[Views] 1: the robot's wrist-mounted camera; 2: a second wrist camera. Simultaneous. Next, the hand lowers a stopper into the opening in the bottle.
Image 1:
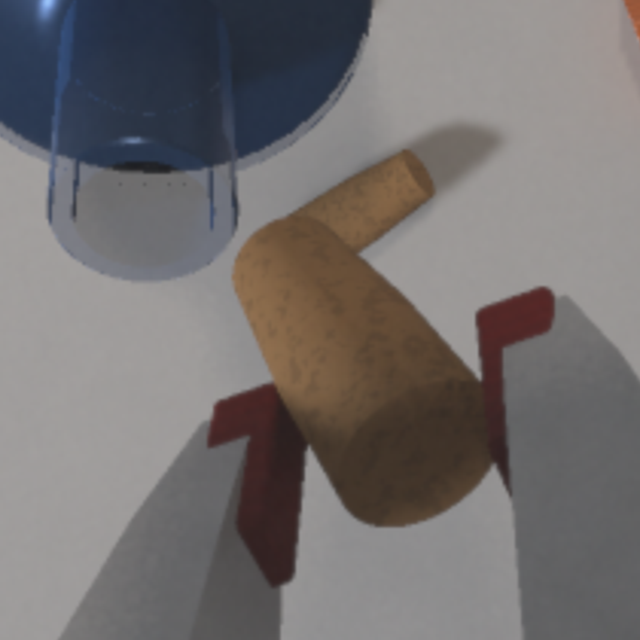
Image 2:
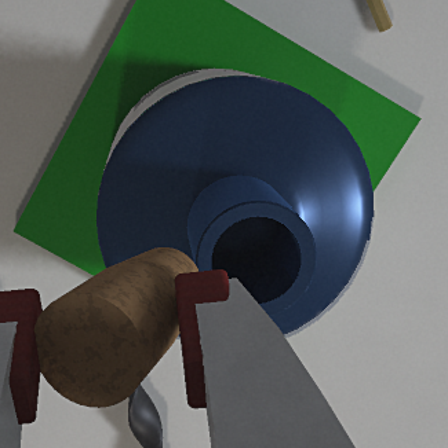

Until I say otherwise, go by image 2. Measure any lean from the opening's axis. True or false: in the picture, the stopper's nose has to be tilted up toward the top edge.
False
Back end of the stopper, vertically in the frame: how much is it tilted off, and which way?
4°, down
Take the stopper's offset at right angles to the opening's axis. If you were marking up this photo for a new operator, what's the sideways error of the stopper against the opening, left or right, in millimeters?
Left, 16.7 mm
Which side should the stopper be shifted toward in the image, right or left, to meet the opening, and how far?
Right, 16.7 mm
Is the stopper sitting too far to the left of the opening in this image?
Yes
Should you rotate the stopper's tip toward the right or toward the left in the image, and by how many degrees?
Toward the left, 20°
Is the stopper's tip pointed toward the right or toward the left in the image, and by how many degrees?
Toward the right, 20°
